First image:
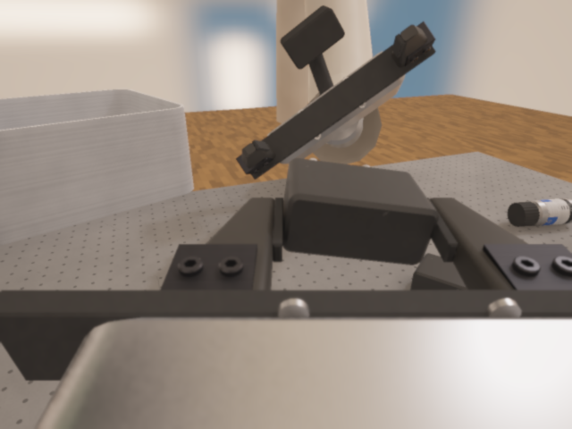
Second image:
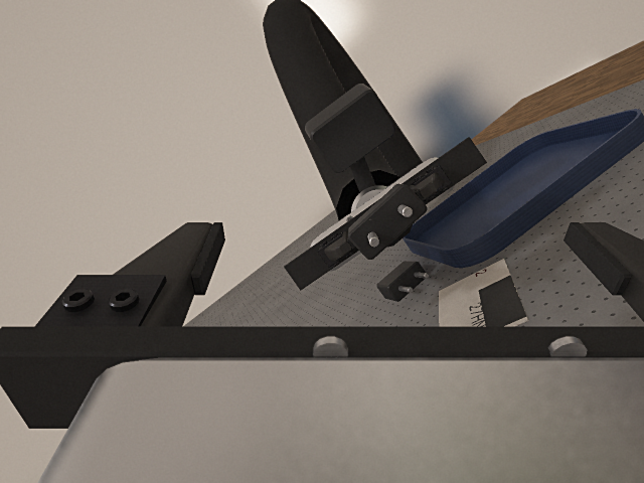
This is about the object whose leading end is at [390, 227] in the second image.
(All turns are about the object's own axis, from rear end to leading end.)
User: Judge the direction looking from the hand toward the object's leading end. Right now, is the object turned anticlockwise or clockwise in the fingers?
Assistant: clockwise

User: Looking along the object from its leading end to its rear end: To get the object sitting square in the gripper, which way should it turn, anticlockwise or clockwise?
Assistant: clockwise

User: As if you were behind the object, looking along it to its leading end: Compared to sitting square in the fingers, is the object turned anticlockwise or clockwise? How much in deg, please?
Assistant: clockwise, 8°

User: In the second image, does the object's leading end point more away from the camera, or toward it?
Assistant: toward

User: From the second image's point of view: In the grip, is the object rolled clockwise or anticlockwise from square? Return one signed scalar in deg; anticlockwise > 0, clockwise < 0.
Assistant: 8
